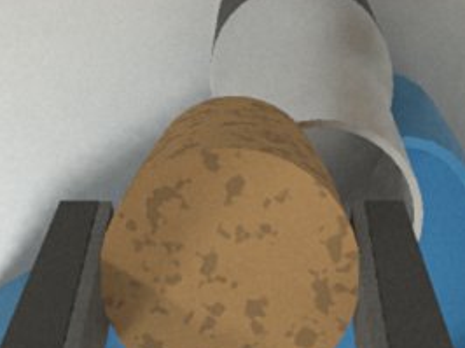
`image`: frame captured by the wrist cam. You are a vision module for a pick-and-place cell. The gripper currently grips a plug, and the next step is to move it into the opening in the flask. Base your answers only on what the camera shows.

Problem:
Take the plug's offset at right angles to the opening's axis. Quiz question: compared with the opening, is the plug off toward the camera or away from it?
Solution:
Toward it
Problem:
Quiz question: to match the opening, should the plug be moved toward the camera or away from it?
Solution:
Away from it
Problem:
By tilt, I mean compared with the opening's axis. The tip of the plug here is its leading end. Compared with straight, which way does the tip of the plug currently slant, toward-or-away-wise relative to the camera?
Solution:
Away from the camera
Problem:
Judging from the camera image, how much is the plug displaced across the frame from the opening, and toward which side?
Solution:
13 mm toward the left
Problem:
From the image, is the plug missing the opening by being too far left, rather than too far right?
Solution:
Yes
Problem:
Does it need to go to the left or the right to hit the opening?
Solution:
right
